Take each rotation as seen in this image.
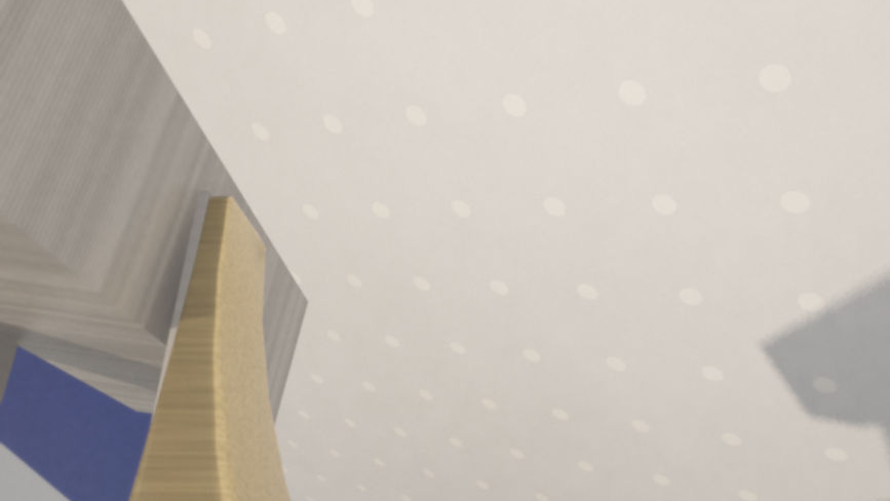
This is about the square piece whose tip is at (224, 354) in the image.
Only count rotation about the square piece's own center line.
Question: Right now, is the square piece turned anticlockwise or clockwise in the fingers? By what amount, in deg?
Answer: Clockwise, 8°

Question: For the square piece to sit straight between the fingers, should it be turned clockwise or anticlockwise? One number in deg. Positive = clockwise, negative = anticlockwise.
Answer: -8

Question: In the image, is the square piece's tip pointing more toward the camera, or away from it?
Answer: Away
